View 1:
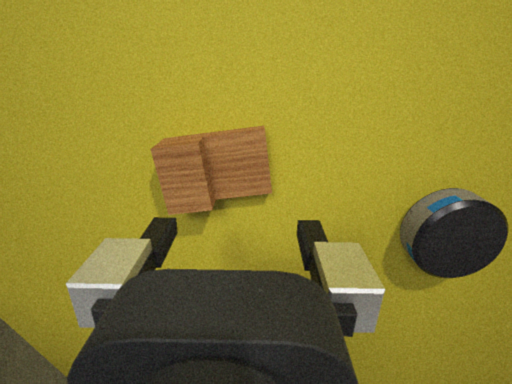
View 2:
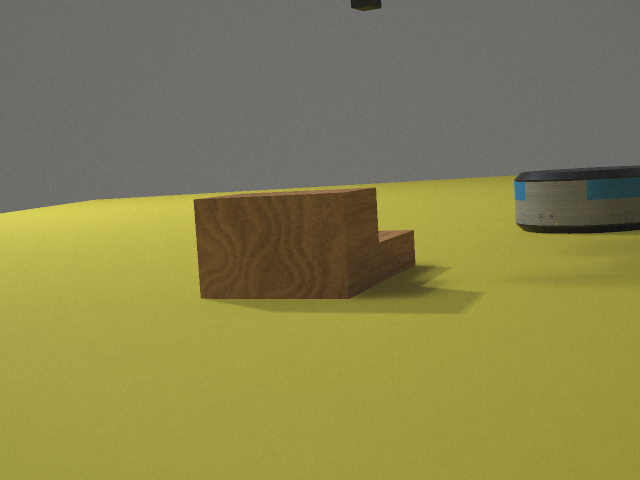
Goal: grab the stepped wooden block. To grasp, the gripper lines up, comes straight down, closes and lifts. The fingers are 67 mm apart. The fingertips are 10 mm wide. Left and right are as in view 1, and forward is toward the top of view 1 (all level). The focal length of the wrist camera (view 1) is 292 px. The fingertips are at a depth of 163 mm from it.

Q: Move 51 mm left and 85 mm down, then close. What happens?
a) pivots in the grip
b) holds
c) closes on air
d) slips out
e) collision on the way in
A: b

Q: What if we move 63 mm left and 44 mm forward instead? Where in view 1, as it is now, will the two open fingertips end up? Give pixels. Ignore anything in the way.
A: (42, 148) and (175, 151)

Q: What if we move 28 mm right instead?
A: (226, 225) and (346, 227)
